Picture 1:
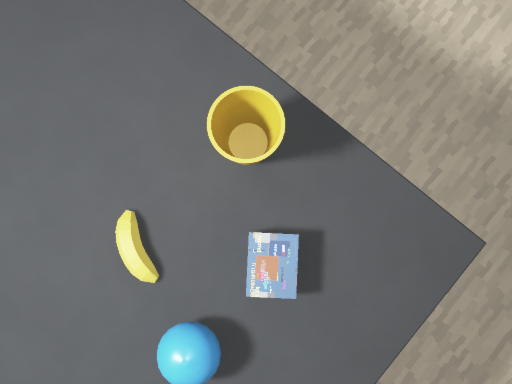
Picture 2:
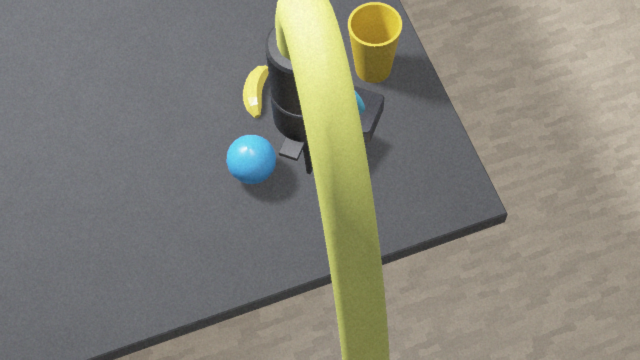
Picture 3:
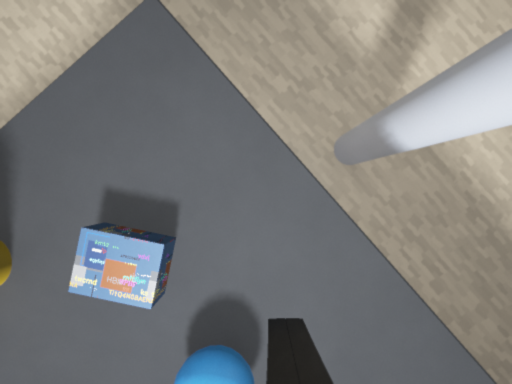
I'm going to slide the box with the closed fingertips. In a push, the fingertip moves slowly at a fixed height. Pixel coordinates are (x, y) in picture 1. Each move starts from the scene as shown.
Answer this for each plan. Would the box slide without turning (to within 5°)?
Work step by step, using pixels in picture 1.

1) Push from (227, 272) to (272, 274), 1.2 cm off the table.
Center of mass: (271, 264)
Looking along the push, its line passes 1.1 cm right of the center of mass.
Pushing on the right turns it counterclockwise.
Answer: No

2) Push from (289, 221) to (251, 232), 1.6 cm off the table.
Center of mass: (271, 264)
Looking along the push, its line passes 3.9 cm right of the center of mass.
Pushing on the right turns it counterclockwise.
Answer: No

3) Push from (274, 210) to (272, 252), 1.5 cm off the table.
Center of mass: (271, 264)
The line of the push goes through the center of mass.
That leaves almost no lever to turn it.
Answer: Yes

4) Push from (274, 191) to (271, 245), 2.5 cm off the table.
Center of mass: (271, 264)
Looking along the push, its line passes 0.1 cm right of the center of mass.
That leaves almost no lever to turn it.
Answer: Yes

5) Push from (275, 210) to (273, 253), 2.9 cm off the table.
Center of mass: (271, 264)
Looking along the push, its line passes 0.1 cm left of the center of mass.
That leaves almost no lever to turn it.
Answer: Yes
